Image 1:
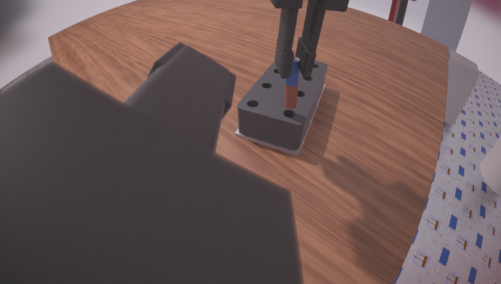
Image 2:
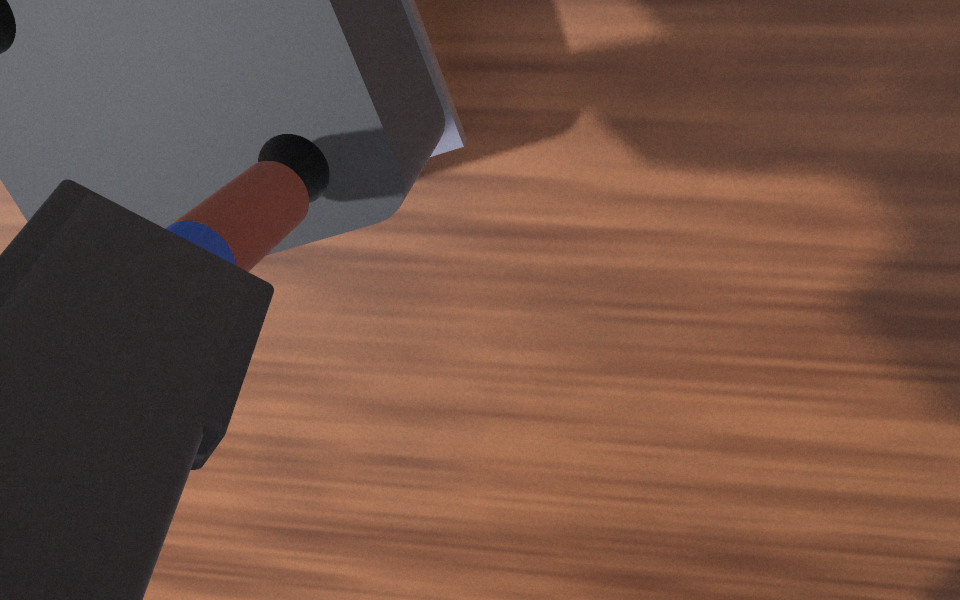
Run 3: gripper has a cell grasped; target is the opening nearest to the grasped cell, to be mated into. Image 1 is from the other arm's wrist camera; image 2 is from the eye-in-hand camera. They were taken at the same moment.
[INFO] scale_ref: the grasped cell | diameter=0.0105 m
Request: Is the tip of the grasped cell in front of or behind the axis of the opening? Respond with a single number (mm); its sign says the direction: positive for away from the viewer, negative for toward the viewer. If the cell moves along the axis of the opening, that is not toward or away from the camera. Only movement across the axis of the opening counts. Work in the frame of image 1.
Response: -0.6
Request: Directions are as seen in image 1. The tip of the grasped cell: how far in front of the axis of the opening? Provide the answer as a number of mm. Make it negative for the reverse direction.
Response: 0.6
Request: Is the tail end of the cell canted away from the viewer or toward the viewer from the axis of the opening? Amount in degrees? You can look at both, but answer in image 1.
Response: 3° away
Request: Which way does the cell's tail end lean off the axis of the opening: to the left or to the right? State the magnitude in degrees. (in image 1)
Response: 3° left
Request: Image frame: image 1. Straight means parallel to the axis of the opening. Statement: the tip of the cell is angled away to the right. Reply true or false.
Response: true
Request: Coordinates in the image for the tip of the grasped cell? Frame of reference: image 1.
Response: (290, 106)
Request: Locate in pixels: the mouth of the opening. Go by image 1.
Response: (289, 113)
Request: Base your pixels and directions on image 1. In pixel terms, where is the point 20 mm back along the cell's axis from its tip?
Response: (291, 85)
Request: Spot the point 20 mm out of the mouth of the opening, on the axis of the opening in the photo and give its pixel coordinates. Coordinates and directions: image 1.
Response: (291, 95)
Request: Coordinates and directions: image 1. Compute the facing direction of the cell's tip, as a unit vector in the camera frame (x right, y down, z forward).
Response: [0.05, 0.75, 0.66]
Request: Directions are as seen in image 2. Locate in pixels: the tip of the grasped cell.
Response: (276, 194)
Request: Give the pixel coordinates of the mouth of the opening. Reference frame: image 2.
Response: (293, 169)
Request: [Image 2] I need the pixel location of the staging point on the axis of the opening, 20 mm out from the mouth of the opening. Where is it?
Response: (242, 223)
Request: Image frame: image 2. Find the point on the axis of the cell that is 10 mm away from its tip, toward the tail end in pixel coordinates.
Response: (243, 221)
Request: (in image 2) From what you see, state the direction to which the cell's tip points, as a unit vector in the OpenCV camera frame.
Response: [0.23, -0.47, 0.85]
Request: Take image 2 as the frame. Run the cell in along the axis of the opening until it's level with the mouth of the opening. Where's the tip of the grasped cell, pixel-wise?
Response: (297, 172)
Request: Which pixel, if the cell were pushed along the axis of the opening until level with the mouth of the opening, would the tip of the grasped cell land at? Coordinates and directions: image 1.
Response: (289, 114)
